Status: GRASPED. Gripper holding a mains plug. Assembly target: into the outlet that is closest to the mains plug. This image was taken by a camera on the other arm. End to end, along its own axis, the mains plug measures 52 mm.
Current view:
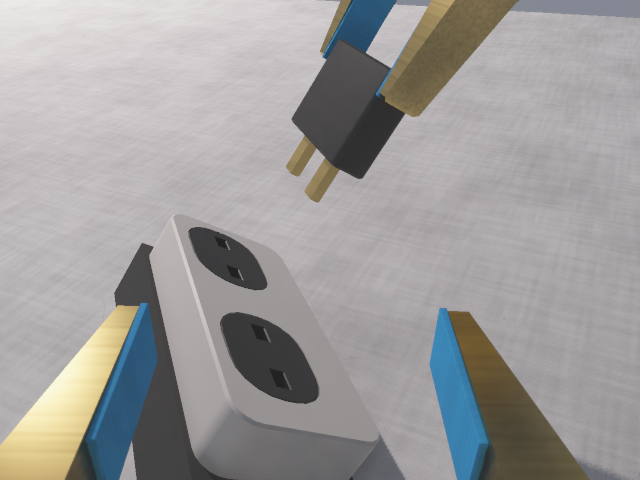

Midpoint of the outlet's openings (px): [228, 257]
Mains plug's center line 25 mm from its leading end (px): [336, 127]
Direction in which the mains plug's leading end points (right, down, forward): [-0.53, 0.80, 0.28]
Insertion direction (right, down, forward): [-0.53, 0.80, 0.28]
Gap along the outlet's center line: 41 mm
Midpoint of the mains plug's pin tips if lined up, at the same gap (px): [280, 171]
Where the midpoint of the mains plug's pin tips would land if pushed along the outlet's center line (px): [247, 270]
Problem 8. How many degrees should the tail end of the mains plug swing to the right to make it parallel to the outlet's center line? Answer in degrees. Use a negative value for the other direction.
0
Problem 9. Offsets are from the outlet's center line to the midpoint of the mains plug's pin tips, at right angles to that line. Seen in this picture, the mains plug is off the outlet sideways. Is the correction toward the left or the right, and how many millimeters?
Toward the left, 9 mm
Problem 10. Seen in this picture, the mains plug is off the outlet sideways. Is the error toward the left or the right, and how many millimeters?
Toward the right, 9 mm
